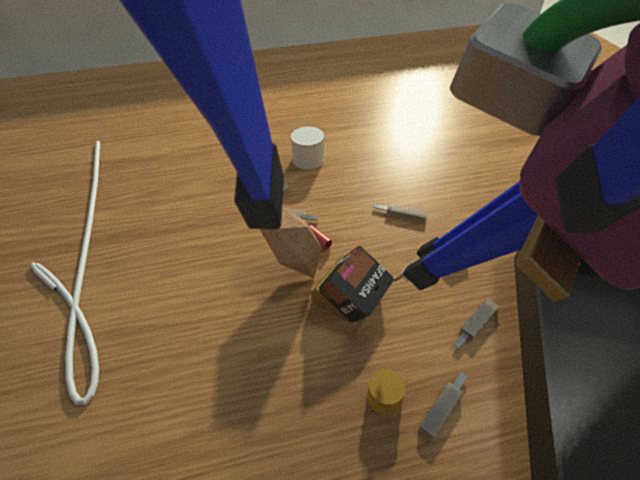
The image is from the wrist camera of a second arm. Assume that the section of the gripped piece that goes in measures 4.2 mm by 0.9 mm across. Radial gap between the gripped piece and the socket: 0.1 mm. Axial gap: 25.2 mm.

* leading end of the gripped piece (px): [394, 279]
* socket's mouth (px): [376, 288]
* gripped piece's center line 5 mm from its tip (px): [399, 276]
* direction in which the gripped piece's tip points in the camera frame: [-0.41, 0.38, 0.83]
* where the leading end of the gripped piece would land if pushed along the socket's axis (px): [373, 291]
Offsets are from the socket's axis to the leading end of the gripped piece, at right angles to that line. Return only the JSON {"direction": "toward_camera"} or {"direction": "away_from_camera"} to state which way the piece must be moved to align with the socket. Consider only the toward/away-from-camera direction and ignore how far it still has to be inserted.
{"direction": "away_from_camera"}
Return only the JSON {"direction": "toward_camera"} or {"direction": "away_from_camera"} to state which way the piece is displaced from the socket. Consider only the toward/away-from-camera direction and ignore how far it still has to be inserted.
{"direction": "toward_camera"}
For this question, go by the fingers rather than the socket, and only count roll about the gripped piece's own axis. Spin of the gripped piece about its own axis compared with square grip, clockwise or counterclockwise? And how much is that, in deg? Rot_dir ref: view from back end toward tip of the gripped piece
Unclear from this view: probably between 38 deg clockwise and 8 deg counterclockwise. A closer look or another angle would help.
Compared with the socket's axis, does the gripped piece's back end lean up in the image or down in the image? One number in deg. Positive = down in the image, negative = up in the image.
0
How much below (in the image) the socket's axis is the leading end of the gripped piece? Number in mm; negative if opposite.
0.4
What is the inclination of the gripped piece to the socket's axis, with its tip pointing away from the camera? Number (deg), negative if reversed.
1
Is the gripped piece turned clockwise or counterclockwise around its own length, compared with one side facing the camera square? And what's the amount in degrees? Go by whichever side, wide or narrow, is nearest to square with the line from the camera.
Can't tell exactly from this view: somewhere between 1 deg clockwise and 44 deg counterclockwise. I'd look again from closer, or from another side.
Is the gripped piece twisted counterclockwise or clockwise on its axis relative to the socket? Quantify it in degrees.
Can't tell exactly from this view: probably between 37 deg clockwise and 9 deg counterclockwise. I'd look again from closer, or from another side.
